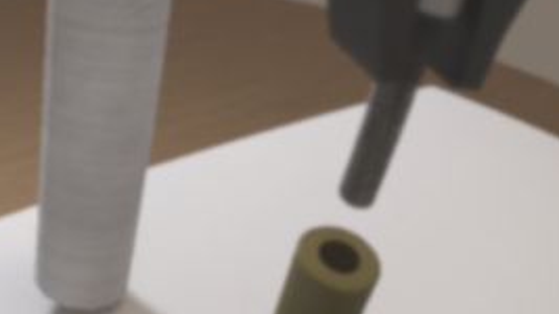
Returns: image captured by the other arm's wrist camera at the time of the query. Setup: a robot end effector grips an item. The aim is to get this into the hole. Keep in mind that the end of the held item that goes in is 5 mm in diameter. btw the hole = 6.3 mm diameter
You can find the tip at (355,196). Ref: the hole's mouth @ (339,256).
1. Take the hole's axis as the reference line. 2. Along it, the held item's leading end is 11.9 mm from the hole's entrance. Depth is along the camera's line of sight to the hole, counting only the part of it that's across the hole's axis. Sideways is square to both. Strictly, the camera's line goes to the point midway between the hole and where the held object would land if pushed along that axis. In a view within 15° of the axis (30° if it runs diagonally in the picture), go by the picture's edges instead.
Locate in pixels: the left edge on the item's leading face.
(337,189)
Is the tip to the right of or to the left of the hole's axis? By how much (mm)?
Left, 0.7 mm
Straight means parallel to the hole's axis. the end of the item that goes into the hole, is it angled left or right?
left
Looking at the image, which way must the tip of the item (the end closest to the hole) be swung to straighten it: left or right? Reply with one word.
right
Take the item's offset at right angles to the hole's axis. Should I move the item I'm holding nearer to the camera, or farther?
I should move it farther.
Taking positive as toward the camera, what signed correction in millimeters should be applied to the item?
-1.6 mm
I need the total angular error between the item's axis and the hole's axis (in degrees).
2°
